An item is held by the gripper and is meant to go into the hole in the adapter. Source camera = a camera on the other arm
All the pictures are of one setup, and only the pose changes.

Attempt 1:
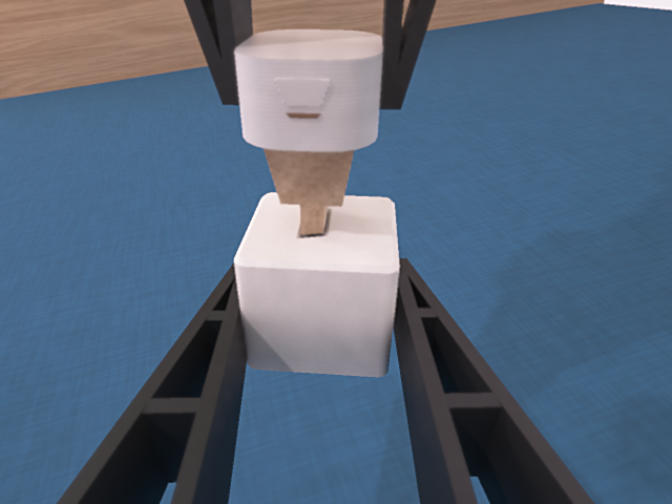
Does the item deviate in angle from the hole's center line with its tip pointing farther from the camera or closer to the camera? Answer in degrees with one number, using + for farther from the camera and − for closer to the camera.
0
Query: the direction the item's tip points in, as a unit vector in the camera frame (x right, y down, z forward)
[-0.01, 0.83, 0.55]
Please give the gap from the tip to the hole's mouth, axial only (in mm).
0.2

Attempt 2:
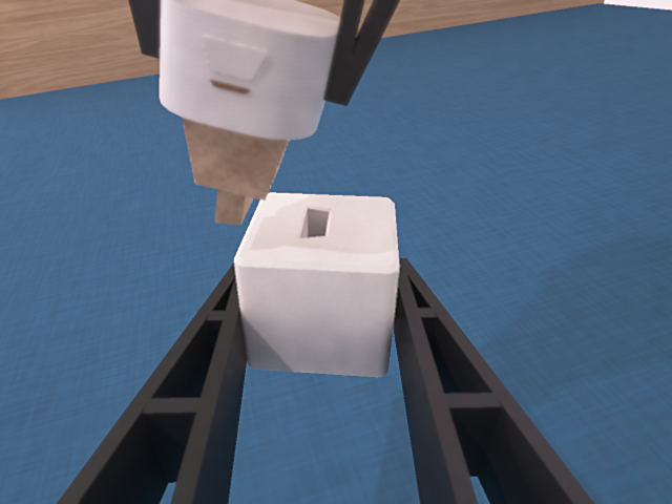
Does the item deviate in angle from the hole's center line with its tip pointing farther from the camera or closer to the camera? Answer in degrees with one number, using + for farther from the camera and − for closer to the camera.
+3
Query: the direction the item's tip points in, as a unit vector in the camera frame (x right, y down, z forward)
[-0.22, 0.80, 0.56]
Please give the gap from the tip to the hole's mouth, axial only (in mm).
6.9

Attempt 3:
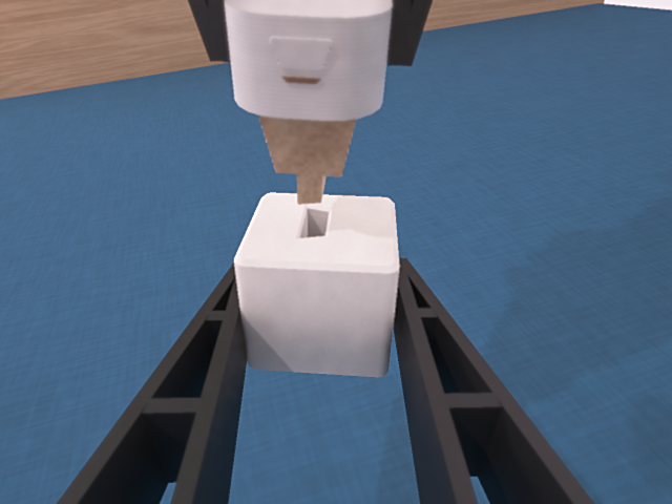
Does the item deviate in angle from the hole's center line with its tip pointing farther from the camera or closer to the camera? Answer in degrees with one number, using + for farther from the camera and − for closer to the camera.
+7
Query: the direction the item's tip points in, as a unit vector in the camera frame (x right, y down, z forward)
[-0.03, 0.76, 0.65]
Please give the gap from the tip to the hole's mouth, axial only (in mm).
7.8

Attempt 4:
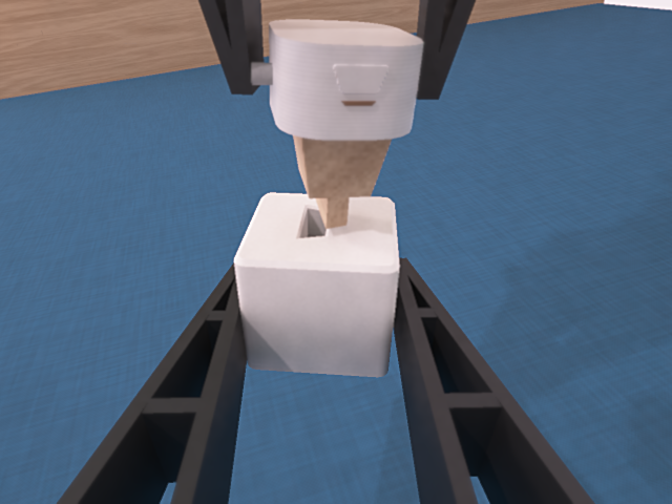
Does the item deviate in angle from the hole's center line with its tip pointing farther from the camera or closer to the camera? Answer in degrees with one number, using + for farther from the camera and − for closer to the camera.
-1
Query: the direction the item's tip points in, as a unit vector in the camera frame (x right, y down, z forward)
[-0.05, 0.84, 0.54]
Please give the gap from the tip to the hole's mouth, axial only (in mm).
1.9

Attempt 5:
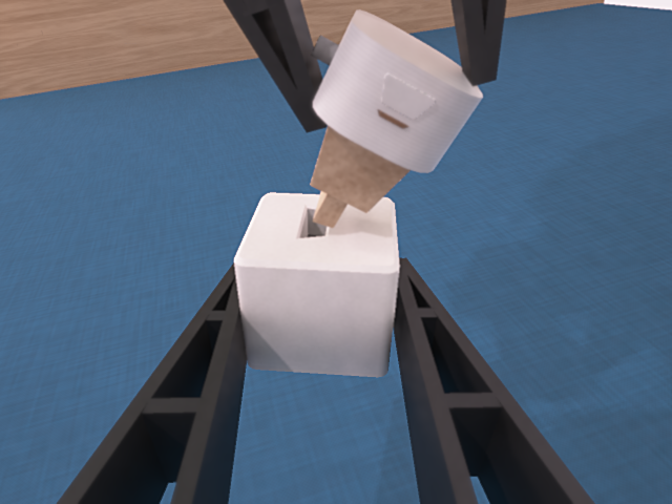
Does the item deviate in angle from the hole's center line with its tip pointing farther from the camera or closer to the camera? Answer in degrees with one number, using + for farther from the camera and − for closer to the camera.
+3
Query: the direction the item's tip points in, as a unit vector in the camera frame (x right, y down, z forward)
[-0.44, 0.72, 0.53]
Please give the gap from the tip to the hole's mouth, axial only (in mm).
2.8

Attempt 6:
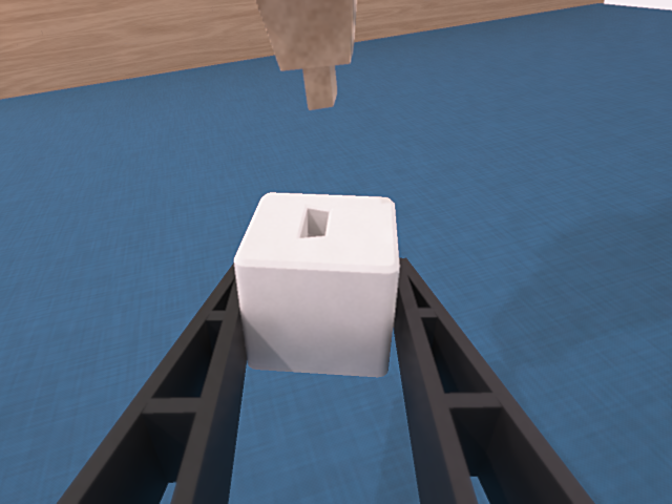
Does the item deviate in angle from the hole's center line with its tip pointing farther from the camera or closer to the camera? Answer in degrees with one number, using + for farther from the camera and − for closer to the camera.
-2
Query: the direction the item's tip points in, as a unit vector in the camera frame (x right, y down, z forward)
[0.11, 0.85, 0.52]
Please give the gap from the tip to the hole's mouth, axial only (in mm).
22.6

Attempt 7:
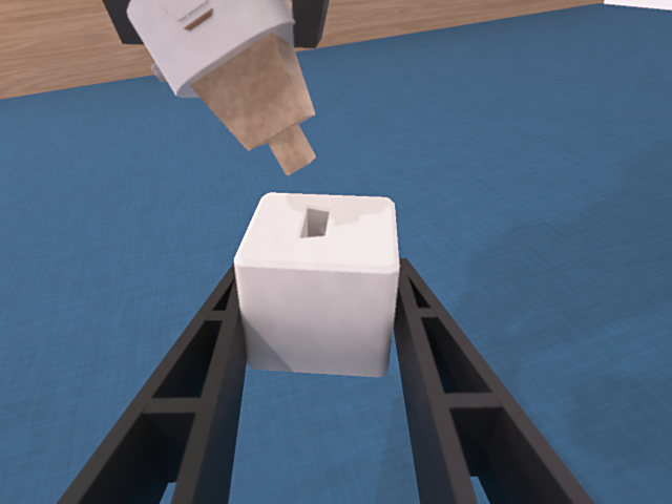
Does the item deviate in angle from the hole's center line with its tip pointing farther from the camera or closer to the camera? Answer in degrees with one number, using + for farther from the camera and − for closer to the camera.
-20
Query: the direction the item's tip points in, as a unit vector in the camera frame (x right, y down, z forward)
[0.49, 0.84, 0.23]
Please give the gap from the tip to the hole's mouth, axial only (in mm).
12.6

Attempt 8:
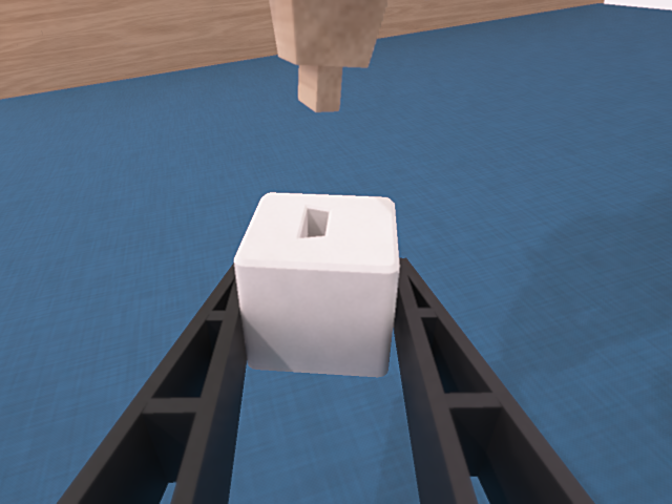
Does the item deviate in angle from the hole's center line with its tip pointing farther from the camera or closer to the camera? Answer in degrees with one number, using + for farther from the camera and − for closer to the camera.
-7
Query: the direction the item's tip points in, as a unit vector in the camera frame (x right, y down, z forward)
[-0.06, 0.89, 0.45]
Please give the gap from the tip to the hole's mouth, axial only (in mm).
23.3
